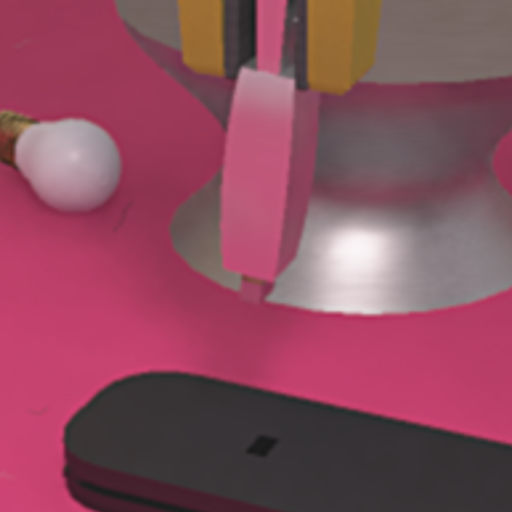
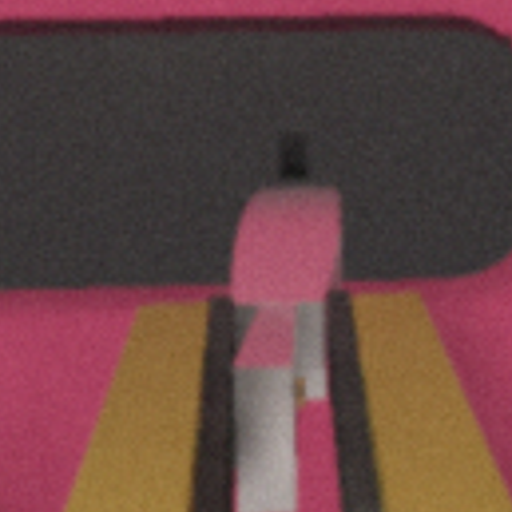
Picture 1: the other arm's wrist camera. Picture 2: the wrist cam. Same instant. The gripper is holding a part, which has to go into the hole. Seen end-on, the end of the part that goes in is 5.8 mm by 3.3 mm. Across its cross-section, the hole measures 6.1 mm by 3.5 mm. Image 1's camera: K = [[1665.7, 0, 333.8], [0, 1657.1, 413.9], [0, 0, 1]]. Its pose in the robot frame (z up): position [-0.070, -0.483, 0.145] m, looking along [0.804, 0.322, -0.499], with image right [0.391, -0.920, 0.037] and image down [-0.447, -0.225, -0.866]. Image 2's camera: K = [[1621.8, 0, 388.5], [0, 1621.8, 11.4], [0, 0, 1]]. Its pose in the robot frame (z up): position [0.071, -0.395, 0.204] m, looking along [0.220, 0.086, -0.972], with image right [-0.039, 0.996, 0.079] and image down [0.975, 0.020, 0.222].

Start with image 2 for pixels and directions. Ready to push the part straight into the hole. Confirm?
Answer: Not yet. Tilt the part's rear end 5° to the right, pivoting on its tip. Move the part 2.4 mm further from the camera. Then push it straight in.
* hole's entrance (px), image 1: [262, 445]
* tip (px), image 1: [257, 294]
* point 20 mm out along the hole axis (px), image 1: [264, 333]
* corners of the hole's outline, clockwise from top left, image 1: [259, 434], [280, 439], [264, 457], [244, 452]
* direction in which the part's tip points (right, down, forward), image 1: [-0.11, 0.84, 0.53]
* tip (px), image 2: [302, 211]
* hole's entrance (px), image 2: [294, 155]
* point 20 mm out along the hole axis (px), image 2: [298, 209]
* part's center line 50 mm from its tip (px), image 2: [267, 425]
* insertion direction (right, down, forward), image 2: [-0.08, -0.22, 0.97]
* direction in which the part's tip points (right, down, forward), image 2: [0.00, -0.22, 0.98]
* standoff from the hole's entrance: 27.6 mm
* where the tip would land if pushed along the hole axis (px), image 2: [296, 136]
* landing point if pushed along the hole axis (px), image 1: [254, 452]
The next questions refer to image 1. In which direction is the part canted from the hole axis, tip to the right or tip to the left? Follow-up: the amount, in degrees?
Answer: left, 4°
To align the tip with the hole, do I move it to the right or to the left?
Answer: right
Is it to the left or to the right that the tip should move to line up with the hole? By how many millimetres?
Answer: right, 1.2 mm
